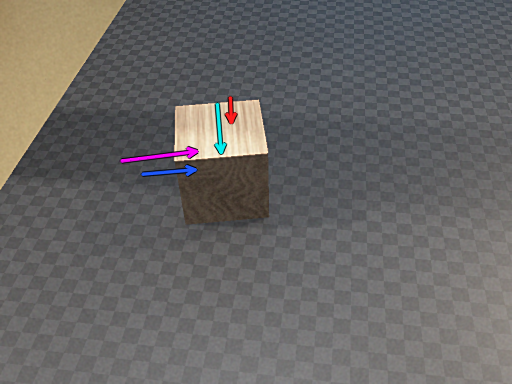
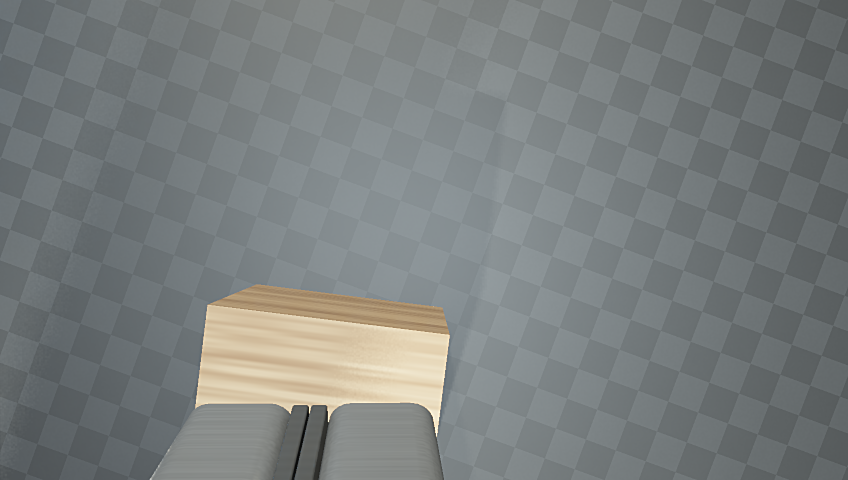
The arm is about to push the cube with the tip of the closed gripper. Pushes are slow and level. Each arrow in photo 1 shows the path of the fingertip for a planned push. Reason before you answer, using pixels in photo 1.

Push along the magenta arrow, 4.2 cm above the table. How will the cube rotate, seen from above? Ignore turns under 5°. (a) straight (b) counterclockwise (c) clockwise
Center of mass: [222, 161]
Path: [122, 160] to [196, 151]
Looking along the push, its line passes 0.6 cm right of the center of mass.
Pushing on the right turns it counterclockwise.
Answer: b
